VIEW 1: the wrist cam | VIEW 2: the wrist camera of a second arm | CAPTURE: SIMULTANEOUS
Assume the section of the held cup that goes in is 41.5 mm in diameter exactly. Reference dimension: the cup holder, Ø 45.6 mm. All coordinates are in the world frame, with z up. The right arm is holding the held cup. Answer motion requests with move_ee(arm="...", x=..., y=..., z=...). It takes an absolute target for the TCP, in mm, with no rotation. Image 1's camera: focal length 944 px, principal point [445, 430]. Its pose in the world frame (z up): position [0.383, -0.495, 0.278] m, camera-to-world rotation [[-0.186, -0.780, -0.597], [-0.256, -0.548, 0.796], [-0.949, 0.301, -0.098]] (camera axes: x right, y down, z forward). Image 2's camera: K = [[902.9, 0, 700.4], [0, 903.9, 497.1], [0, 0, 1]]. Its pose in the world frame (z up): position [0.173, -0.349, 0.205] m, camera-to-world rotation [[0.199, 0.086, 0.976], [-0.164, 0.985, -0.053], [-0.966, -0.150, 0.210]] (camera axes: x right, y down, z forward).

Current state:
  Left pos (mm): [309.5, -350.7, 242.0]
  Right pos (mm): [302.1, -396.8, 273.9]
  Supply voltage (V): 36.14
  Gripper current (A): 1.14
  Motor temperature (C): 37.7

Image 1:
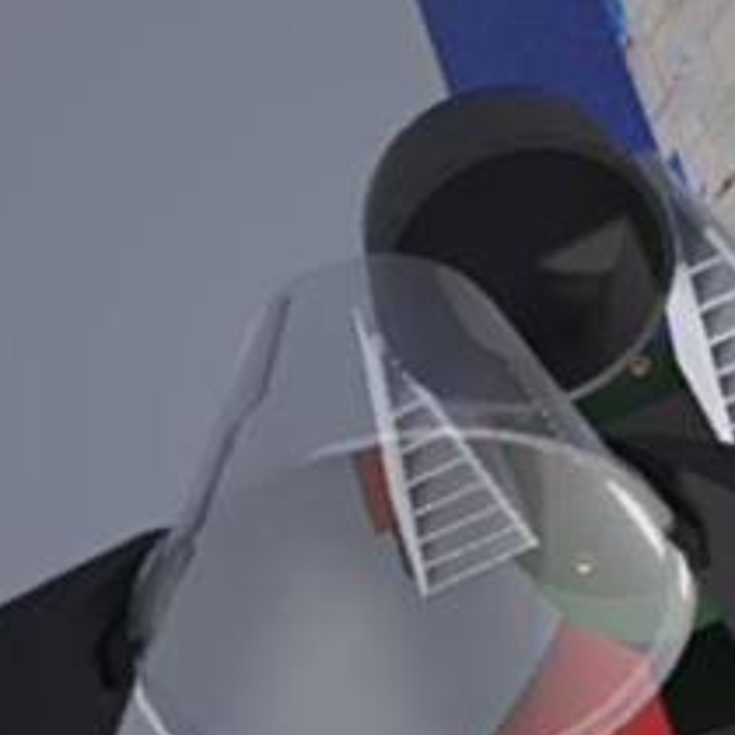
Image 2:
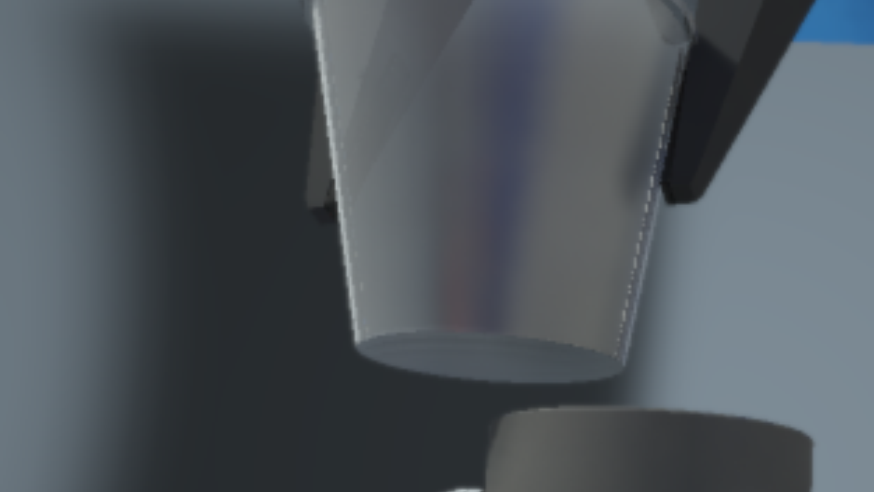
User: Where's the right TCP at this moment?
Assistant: [302.1, -396.8, 273.9]
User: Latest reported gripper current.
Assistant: 1.14 A
